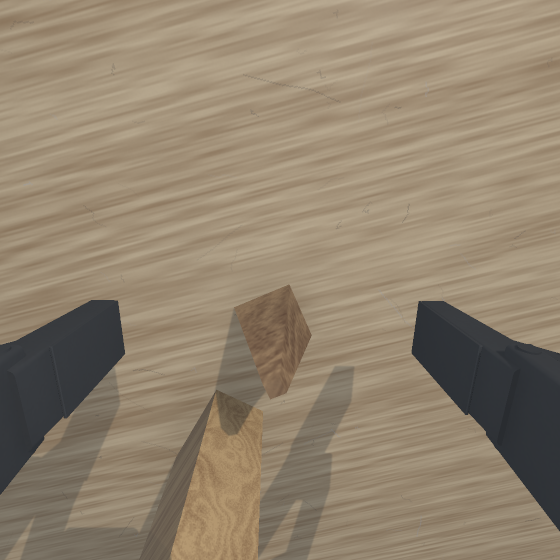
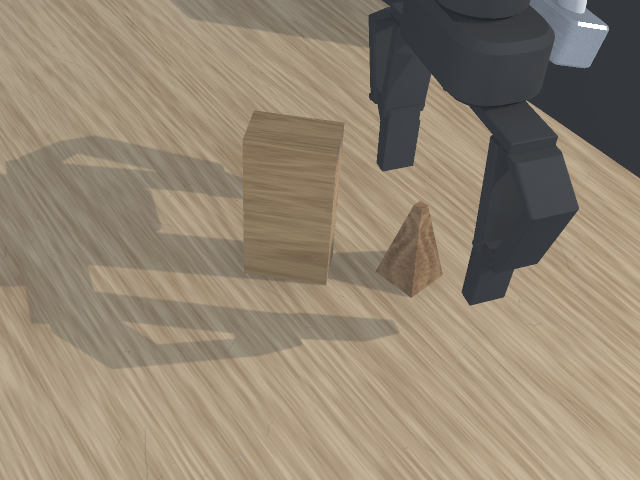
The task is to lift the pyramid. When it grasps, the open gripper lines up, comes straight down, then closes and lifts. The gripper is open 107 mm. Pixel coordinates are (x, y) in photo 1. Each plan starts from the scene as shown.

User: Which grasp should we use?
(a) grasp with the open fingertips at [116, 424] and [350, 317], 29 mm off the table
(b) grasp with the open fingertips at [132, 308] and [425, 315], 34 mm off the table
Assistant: (a)

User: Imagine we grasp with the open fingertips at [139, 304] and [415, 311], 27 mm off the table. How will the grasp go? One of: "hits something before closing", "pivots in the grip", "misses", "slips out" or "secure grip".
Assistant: slips out

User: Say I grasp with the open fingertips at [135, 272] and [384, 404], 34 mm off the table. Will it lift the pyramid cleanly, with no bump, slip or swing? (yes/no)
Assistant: yes

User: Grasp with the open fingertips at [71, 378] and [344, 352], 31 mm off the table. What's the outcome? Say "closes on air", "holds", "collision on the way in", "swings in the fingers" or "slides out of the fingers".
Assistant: holds

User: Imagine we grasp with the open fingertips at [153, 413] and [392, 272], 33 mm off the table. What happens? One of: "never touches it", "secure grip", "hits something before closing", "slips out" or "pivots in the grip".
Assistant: secure grip

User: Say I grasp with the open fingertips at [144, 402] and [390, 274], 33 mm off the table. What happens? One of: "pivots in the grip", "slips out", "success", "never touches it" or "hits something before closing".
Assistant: success
